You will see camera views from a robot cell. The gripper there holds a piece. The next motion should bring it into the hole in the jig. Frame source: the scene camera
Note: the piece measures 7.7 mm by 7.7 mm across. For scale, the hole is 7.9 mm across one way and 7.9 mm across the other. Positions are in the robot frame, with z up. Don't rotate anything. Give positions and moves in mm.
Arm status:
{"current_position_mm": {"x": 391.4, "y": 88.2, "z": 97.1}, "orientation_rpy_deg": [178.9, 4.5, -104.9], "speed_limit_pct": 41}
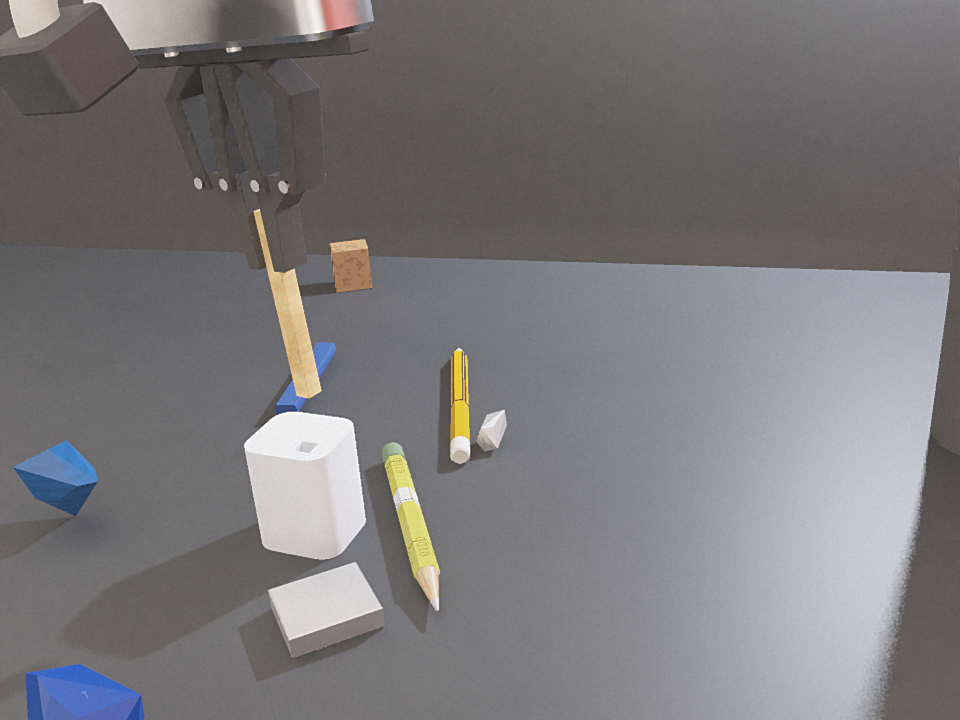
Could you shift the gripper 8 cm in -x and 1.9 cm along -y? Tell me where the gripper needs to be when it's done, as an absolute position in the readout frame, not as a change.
{"x": 311.4, "y": 69.2, "z": 97.1}
